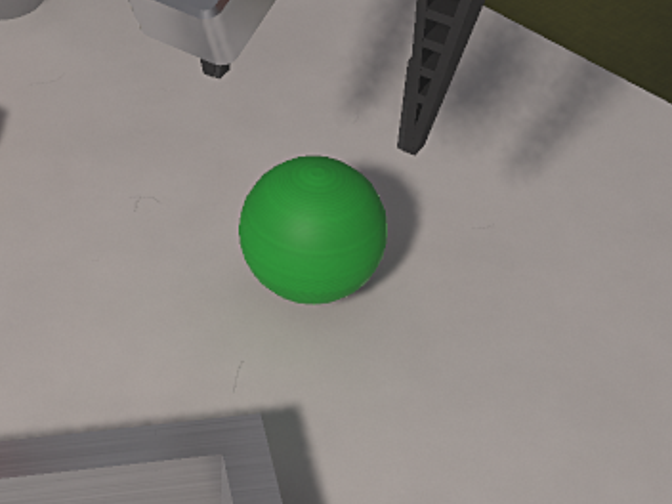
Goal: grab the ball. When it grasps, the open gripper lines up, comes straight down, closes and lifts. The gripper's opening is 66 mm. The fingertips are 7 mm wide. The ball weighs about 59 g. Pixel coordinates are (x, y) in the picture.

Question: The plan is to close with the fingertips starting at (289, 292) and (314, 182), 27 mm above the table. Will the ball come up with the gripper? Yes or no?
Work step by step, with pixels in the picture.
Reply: Way in: clear.
The fingers overlap it by 31 mm from their tips.
Width at the pads: 56 mm
Once gripped, the pads press on it head-on.
Weight: about 59 g
Center of mass: (312, 230), 4 mm horizontally from the middle of where it's gripped
The pads can hold that.
Answer: Yes
